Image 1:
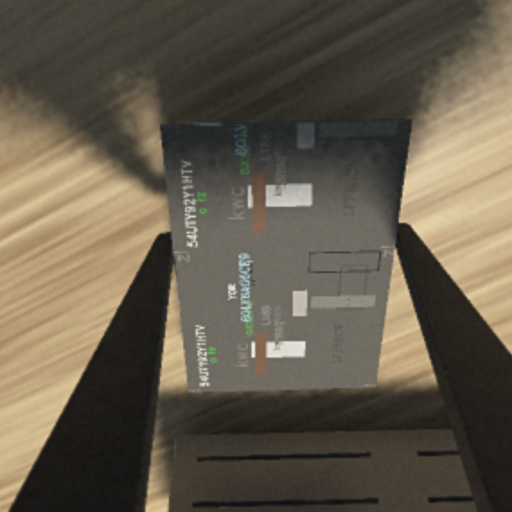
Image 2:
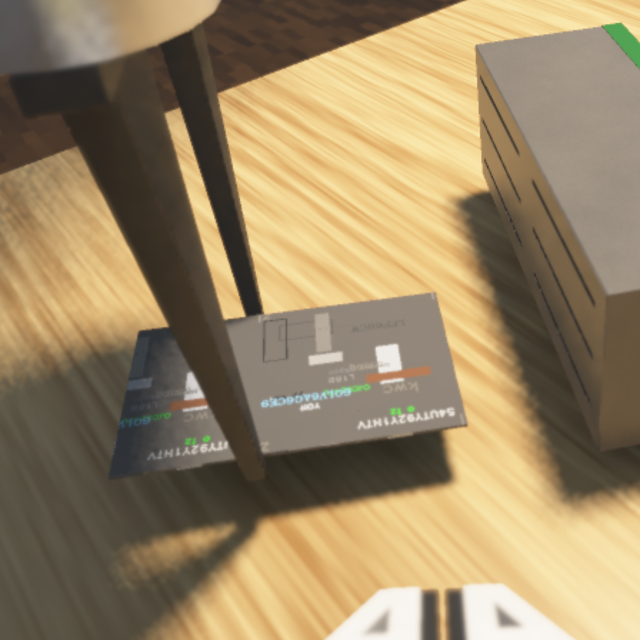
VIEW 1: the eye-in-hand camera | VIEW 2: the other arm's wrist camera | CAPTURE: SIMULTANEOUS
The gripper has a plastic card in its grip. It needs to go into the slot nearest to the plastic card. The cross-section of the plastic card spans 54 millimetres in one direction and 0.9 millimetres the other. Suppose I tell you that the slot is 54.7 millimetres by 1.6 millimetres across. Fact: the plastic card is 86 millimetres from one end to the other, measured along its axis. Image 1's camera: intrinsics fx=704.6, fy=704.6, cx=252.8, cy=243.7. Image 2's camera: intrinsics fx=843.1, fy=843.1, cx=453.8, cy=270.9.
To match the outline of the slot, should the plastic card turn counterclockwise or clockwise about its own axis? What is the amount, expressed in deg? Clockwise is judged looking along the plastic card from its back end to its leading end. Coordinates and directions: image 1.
1° clockwise

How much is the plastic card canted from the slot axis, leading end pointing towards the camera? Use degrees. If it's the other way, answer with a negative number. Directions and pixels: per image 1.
-2

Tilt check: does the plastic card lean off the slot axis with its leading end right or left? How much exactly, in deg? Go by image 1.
1° left

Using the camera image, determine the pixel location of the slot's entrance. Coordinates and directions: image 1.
[283, 456]

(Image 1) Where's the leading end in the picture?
[282, 389]

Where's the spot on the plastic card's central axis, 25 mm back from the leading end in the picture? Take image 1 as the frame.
[283, 326]

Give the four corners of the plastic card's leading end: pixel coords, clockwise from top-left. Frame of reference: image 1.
[193, 390], [370, 385], [370, 387], [193, 392]

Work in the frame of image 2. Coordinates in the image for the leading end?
[450, 352]

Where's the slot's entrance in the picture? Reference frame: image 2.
[559, 333]

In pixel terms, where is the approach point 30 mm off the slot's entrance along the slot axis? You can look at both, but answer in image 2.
[452, 352]

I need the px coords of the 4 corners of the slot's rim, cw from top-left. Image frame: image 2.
[534, 272], [589, 400], [589, 404], [534, 277]

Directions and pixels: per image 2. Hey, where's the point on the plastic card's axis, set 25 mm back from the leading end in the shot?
[358, 365]

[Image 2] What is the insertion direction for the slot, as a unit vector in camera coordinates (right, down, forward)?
[0.98, -0.17, 0.10]

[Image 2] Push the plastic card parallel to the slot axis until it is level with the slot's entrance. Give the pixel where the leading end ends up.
[559, 333]

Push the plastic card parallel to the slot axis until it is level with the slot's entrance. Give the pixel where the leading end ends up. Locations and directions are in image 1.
[283, 456]
